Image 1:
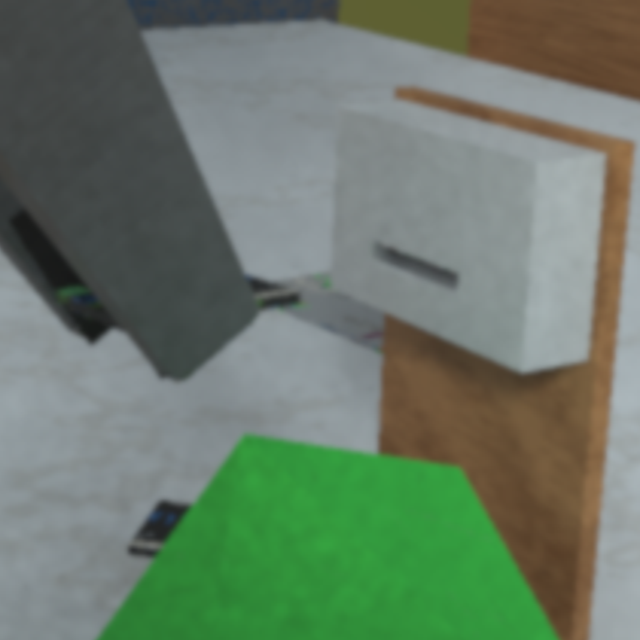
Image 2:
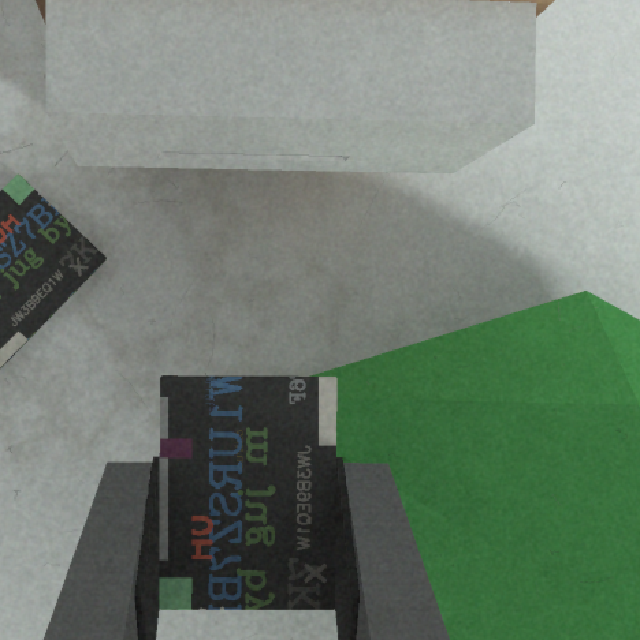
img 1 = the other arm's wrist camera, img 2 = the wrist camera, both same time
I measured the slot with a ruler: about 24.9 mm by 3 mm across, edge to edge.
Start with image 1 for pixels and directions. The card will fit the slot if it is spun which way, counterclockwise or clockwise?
clockwise
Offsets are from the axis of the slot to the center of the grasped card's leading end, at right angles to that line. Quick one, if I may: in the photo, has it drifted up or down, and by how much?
Up, 1 mm
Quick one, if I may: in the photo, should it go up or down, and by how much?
Down, 1 mm
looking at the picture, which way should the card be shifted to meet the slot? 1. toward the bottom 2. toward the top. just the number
1
